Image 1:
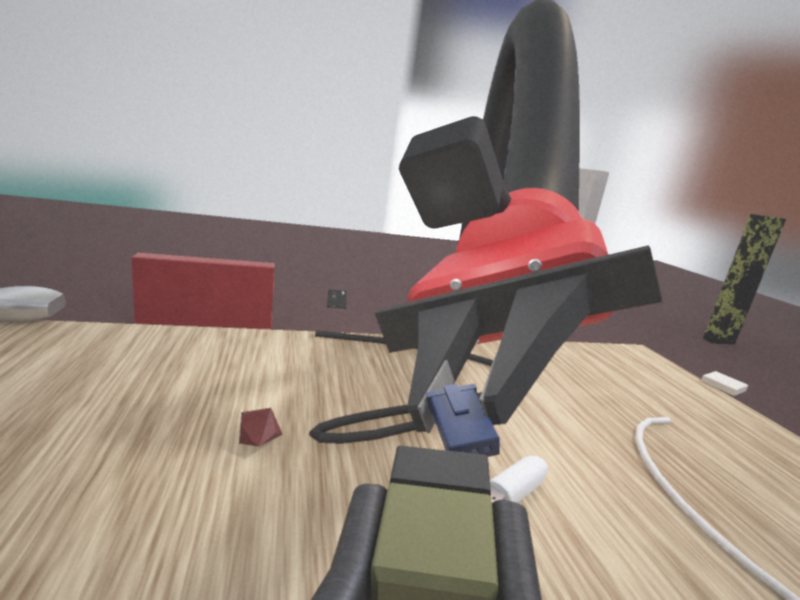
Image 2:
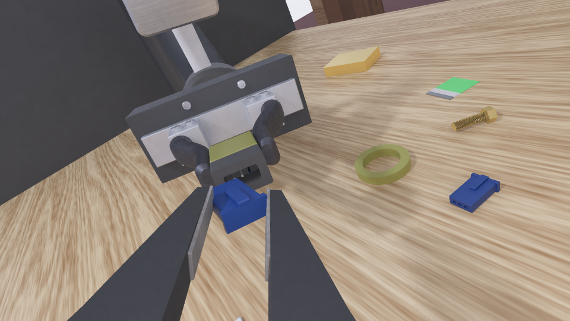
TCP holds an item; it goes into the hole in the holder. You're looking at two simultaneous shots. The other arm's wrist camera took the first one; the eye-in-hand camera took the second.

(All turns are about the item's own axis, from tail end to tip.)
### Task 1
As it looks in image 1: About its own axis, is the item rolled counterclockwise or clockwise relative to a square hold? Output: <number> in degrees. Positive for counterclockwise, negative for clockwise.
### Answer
-18

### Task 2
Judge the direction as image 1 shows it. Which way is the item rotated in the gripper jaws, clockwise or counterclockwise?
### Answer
Clockwise

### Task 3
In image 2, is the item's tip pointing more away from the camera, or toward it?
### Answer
Away

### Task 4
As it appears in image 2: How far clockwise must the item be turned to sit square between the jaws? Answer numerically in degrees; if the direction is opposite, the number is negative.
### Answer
18
